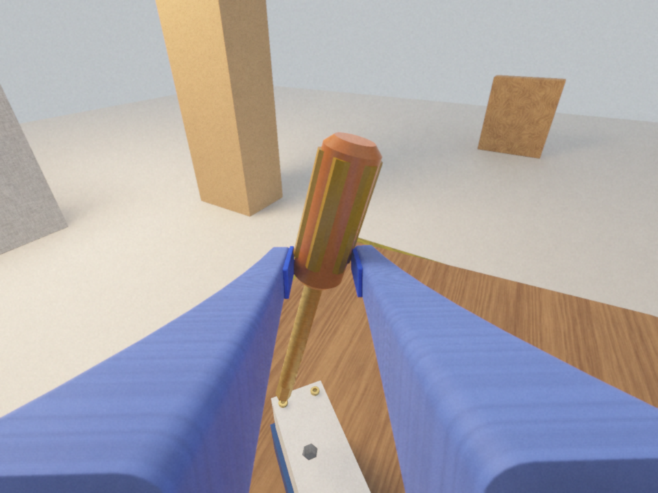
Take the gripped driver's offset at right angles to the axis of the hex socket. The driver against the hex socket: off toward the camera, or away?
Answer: away
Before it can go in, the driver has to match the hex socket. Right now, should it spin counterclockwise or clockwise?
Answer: counterclockwise
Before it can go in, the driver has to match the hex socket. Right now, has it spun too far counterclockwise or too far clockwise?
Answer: clockwise
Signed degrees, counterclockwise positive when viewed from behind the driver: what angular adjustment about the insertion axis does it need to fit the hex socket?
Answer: +21
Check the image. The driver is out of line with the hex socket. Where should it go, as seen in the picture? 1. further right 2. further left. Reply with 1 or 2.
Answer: 1
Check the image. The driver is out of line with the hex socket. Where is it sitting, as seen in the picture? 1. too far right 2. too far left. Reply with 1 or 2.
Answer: 2
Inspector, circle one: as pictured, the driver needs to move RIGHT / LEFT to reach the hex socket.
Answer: Right
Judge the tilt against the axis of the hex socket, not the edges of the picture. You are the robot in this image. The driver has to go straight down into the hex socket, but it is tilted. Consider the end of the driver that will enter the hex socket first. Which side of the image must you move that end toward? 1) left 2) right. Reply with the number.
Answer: 2
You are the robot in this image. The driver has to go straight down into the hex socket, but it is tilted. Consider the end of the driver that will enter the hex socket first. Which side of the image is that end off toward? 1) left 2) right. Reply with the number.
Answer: 1
